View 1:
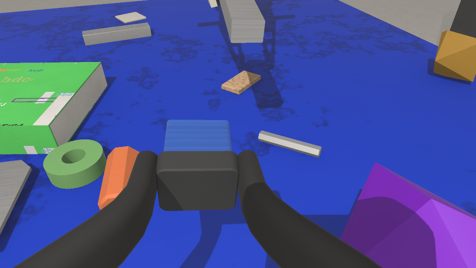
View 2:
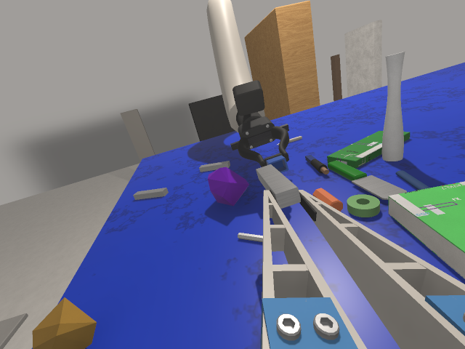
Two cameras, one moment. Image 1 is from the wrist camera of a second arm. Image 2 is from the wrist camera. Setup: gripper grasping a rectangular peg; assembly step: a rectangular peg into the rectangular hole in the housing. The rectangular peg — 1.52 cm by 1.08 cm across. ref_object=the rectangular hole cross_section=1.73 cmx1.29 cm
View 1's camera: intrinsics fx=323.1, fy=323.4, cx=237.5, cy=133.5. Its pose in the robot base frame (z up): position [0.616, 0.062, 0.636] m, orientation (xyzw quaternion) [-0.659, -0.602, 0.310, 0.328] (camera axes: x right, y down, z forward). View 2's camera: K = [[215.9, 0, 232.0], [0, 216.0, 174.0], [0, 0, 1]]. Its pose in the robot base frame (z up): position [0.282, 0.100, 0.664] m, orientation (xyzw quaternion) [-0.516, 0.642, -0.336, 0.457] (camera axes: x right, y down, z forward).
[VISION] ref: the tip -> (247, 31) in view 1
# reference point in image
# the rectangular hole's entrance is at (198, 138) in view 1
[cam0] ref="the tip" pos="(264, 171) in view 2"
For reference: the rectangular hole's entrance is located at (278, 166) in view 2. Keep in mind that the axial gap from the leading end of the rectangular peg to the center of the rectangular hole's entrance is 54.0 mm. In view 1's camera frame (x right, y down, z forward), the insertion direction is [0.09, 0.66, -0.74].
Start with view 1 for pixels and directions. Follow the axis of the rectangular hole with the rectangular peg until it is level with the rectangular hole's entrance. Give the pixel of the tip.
(266, 101)
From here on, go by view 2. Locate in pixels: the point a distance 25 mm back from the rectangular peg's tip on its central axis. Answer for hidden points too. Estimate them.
(271, 179)
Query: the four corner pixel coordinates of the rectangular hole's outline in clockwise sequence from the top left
(270, 164), (284, 159), (287, 169), (273, 174)
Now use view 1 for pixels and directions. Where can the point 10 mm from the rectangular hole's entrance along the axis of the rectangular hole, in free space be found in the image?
(198, 120)
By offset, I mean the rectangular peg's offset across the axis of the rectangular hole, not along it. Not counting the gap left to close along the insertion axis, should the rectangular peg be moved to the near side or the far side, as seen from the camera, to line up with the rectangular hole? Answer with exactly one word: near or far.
far
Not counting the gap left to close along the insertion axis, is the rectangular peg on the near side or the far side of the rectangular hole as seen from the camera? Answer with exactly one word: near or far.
near
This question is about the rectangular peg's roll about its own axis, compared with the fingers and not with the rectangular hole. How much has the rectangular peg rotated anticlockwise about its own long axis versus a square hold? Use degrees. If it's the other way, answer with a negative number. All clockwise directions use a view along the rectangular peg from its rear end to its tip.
17
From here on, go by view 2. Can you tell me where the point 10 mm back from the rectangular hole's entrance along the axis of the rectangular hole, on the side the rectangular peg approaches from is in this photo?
(280, 168)
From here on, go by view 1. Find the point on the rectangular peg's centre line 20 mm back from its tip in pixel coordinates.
(241, 15)
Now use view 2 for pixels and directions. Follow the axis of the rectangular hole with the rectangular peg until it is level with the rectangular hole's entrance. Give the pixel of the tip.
(256, 160)
